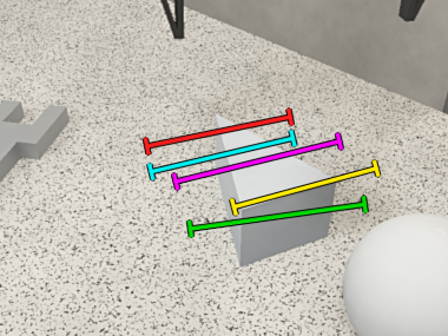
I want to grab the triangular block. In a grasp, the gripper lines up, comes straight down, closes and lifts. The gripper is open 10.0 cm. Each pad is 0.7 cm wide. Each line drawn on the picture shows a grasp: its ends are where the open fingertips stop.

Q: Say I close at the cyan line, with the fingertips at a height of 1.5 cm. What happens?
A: It's held firmly, and lifts cleanly.
